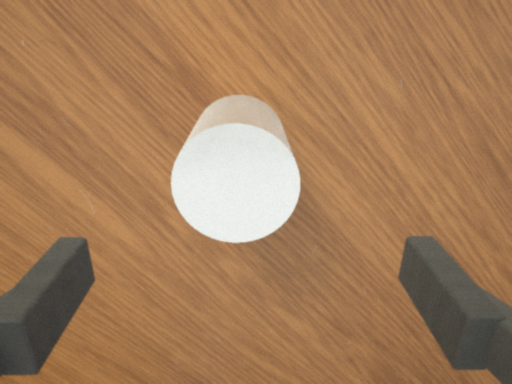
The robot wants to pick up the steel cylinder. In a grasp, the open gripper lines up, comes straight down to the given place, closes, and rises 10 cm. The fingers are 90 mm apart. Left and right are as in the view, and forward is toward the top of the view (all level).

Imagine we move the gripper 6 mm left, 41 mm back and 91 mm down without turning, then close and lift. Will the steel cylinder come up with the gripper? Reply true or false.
false

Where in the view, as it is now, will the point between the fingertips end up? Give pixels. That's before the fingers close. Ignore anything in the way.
(238, 228)

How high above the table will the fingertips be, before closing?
55 mm

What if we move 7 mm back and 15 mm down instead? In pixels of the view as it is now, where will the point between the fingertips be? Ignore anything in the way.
(248, 250)

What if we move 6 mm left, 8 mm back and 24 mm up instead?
(222, 343)
